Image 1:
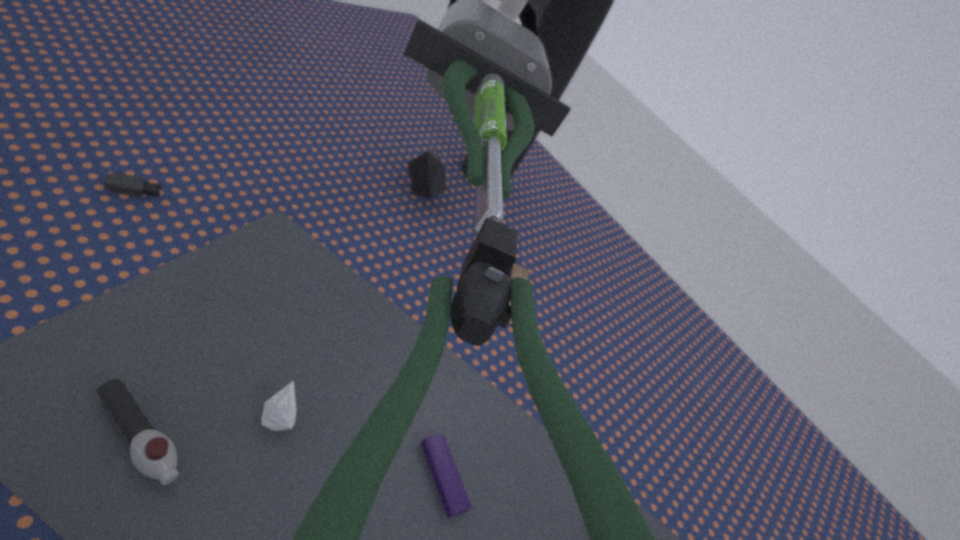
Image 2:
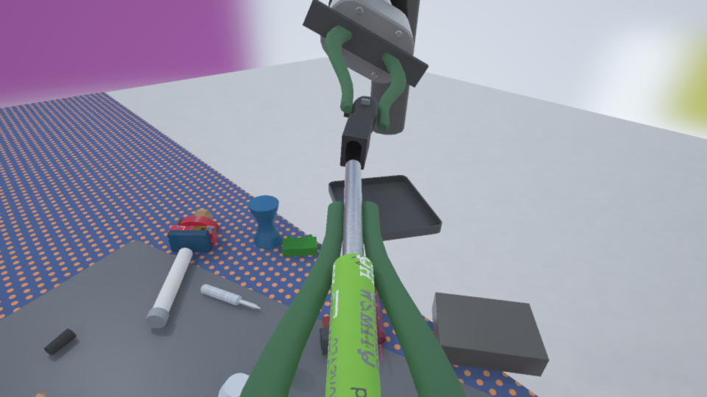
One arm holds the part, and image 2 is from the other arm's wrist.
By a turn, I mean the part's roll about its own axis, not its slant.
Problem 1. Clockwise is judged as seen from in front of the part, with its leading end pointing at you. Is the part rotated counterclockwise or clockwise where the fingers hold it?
Counterclockwise

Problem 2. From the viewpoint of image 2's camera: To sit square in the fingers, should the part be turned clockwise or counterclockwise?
Clockwise

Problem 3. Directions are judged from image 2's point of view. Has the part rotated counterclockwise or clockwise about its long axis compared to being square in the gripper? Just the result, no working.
Counterclockwise
